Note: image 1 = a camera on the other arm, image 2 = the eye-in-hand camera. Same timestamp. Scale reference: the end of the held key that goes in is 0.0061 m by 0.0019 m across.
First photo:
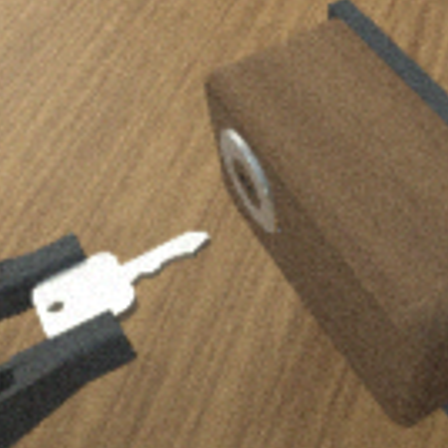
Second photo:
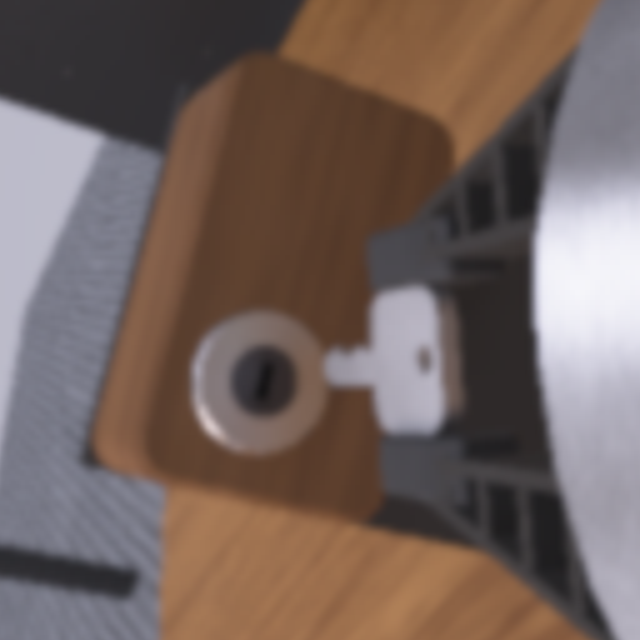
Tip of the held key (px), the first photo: (207, 237)
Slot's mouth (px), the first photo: (246, 183)
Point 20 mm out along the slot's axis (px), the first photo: (159, 226)
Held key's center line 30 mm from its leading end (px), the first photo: (77, 302)
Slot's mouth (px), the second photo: (264, 381)
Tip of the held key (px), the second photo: (329, 366)
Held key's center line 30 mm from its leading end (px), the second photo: (419, 360)
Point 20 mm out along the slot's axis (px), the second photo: (311, 379)
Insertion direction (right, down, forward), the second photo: [-0.44, 0.13, 0.89]
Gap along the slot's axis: 11.9 mm
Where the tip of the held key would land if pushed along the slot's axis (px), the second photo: (301, 368)
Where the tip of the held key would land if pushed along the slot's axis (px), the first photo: (258, 211)
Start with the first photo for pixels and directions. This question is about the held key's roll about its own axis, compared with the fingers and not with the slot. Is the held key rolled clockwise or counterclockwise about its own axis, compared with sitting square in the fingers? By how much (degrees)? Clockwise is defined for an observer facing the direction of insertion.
Unclear from this view: probably between 14.0° clockwise and 19.0° counterclockwise. I'd look again from closer, or from another side.
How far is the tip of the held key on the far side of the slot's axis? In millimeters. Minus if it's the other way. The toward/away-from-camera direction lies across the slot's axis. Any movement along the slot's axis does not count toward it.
2.8
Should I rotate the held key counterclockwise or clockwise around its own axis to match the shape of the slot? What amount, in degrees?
Can't tell exactly from this view: somewhere between 25.0° clockwise and 8.0° counterclockwise. A closer look or another angle would help.
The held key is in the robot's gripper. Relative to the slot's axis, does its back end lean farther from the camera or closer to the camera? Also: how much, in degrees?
Closer, 0.1°
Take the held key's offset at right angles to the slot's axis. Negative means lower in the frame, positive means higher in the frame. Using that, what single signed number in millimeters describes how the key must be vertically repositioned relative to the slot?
+6.3 mm
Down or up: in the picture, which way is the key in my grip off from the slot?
down
